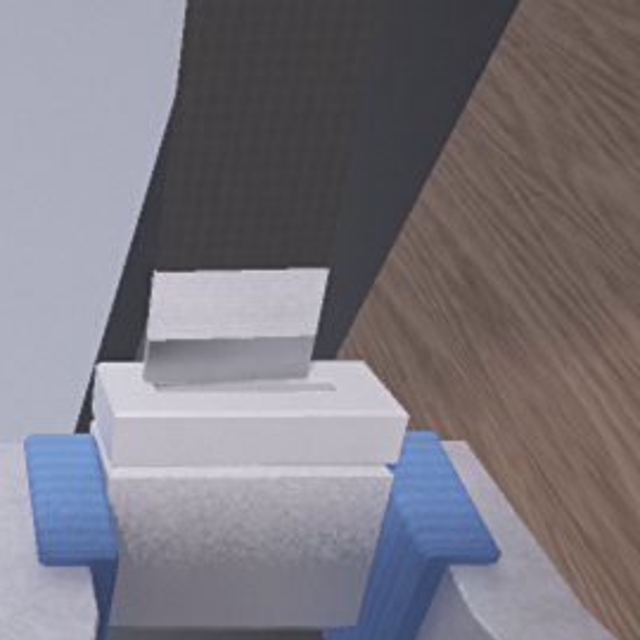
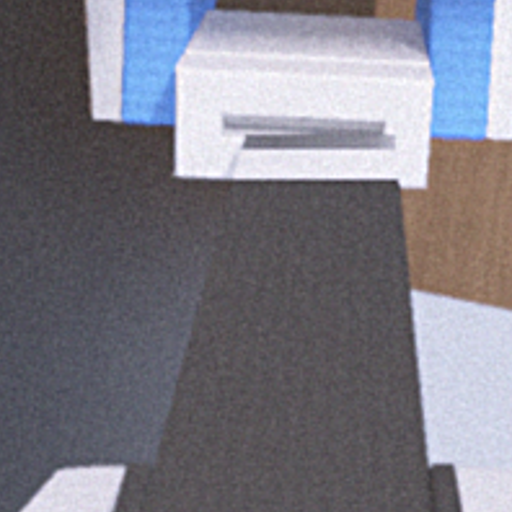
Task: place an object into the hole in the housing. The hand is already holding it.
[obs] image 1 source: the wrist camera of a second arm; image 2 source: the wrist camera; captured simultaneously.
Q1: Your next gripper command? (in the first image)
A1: Twist the object 3° clockwise, as seen from its rear end. Shift the object 0.20 cm to the right. Then push it straight in.
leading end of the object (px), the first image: (224, 377)
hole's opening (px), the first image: (245, 385)
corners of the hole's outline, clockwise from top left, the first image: (154, 380), (331, 379), (339, 390), (158, 391)
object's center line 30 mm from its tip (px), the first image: (281, 15)
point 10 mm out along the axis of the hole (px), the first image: (264, 277)
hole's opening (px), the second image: (302, 130)
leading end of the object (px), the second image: (320, 139)
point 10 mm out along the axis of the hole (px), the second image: (296, 171)
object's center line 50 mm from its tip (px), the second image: (288, 510)
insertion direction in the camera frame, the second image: [0.00, -0.26, 0.96]
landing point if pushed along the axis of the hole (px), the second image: (320, 137)
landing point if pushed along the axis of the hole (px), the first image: (223, 382)
